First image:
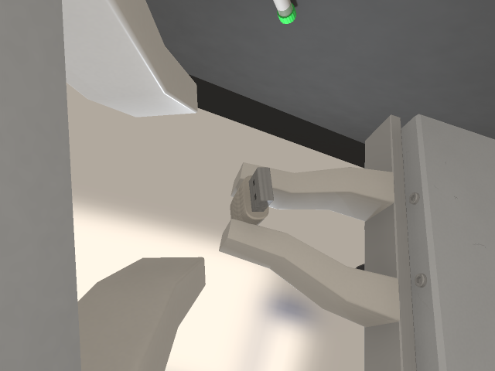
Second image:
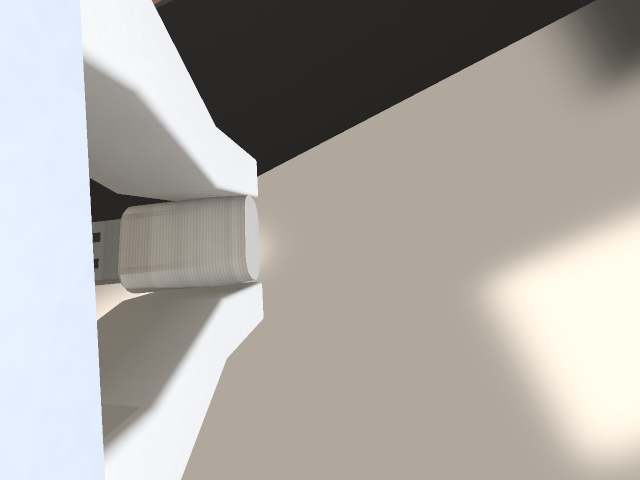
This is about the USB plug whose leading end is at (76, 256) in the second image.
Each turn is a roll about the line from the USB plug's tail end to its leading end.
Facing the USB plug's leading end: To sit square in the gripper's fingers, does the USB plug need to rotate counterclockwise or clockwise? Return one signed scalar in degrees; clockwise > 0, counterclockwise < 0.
17
